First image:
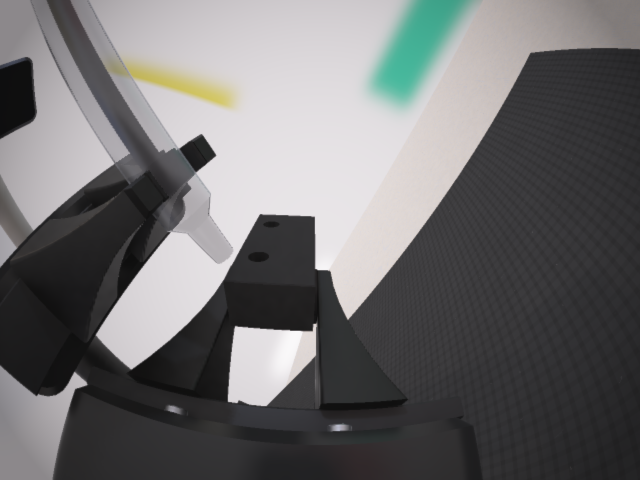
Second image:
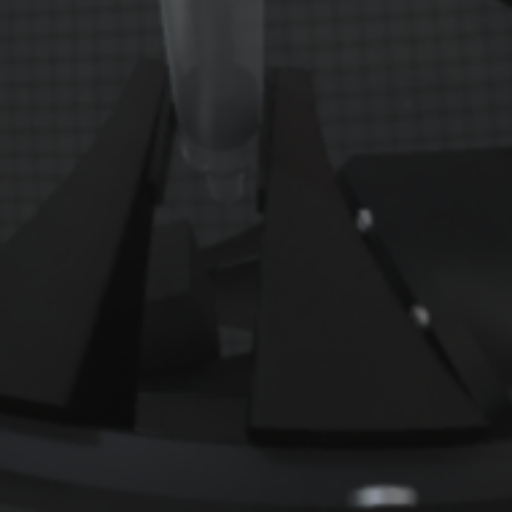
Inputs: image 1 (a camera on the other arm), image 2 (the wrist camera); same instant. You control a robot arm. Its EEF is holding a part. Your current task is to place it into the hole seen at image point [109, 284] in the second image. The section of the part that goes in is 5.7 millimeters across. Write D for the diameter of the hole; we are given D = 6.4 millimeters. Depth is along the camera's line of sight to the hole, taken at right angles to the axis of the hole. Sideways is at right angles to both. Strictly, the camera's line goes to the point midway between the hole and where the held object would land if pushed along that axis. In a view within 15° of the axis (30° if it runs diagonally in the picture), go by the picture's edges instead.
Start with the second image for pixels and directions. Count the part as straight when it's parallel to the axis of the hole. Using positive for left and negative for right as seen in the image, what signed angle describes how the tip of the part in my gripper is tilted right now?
3°

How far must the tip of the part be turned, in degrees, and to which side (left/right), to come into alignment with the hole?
3 degrees, right

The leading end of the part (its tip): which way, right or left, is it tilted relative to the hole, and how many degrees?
Left, 3°

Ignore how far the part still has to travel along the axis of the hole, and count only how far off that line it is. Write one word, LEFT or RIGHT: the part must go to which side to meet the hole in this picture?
LEFT

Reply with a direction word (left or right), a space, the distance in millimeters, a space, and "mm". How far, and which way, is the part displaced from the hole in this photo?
right 22.0 mm

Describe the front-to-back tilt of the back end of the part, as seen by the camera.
Leaning toward the camera

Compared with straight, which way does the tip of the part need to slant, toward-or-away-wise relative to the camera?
Toward the camera

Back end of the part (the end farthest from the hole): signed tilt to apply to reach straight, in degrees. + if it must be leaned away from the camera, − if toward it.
32°
